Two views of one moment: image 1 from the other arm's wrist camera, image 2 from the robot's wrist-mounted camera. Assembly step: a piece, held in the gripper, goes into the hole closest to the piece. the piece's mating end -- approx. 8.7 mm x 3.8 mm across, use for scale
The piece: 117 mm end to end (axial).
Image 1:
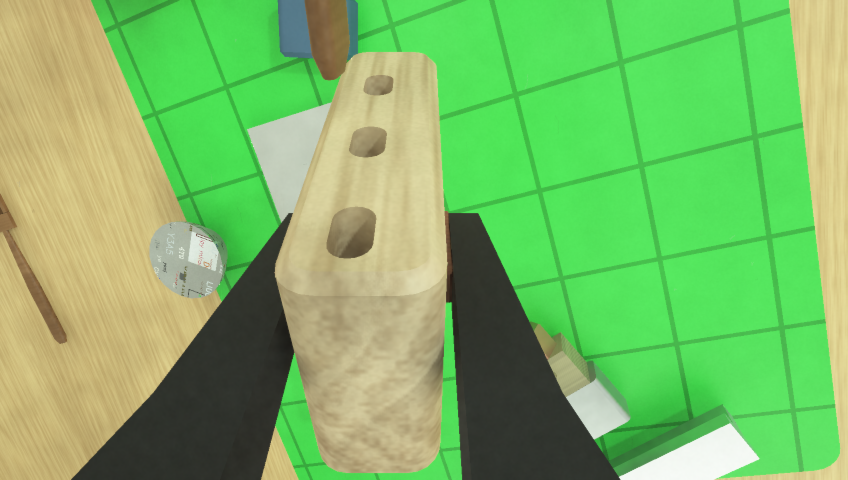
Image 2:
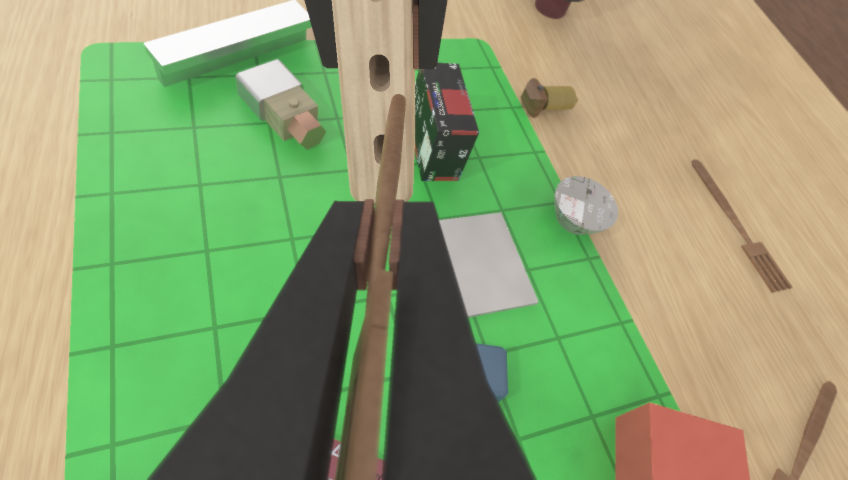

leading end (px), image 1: (334, 74)
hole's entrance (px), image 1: (368, 141)
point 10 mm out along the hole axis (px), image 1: (363, 79)
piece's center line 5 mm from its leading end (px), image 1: (330, 41)
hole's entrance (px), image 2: (379, 73)
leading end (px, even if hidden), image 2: (397, 103)
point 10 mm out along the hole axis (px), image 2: (376, 86)
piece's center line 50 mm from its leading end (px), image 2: (384, 206)
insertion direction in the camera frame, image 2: [0.00, -0.61, 0.80]
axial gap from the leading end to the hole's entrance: 9 mm
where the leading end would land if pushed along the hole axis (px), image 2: (398, 91)
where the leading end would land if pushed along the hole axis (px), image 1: (340, 127)
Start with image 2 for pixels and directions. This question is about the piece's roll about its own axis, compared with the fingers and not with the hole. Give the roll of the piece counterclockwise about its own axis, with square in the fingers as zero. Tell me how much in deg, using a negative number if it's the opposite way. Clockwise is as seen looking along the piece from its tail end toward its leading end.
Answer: -15.0
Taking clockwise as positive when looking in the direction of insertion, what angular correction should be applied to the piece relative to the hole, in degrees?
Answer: -15.0°
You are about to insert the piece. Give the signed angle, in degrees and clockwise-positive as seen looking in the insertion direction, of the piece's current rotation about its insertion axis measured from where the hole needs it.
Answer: +15.0°
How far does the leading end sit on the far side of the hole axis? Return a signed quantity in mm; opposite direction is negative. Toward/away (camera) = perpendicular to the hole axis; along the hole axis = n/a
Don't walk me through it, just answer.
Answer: 4
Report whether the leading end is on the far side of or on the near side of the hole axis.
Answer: far side
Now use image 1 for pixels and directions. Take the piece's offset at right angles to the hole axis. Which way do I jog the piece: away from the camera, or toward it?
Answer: toward
